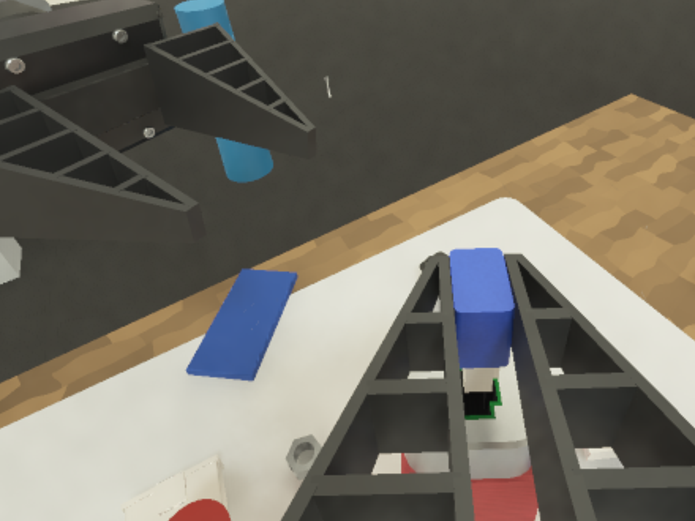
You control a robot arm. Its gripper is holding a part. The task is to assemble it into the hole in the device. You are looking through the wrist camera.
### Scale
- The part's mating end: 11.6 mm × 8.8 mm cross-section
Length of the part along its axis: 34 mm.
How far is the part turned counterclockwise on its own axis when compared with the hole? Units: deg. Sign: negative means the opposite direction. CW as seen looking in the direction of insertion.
0.0
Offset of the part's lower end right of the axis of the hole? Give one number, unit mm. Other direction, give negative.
0.0
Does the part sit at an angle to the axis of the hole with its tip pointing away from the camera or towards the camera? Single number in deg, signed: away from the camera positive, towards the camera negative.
0.0
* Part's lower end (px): [475, 369]
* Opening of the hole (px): [474, 391]
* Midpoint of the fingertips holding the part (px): [475, 271]
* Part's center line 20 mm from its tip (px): [477, 320]
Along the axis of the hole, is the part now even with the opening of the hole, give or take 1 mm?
No
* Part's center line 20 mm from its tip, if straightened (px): [477, 320]
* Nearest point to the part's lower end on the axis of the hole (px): [475, 369]
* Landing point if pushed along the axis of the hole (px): [474, 391]
